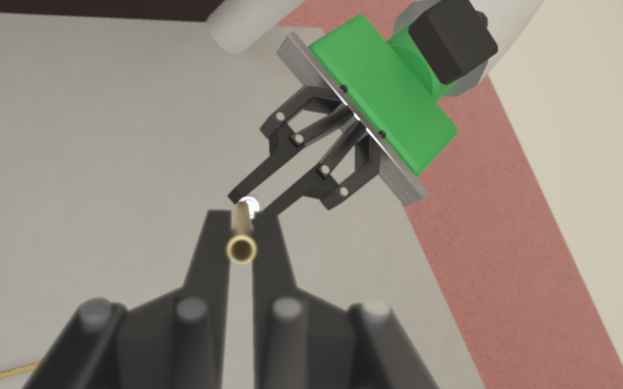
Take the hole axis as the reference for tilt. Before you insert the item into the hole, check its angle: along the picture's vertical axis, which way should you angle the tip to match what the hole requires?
Down
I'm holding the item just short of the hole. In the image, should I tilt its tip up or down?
Down
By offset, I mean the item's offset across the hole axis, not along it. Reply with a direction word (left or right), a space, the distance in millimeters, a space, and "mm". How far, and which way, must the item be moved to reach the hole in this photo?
right 2 mm
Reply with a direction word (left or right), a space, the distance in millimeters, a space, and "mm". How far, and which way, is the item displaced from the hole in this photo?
left 2 mm
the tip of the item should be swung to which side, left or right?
right
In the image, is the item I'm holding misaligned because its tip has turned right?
No
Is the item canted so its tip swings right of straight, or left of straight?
Left
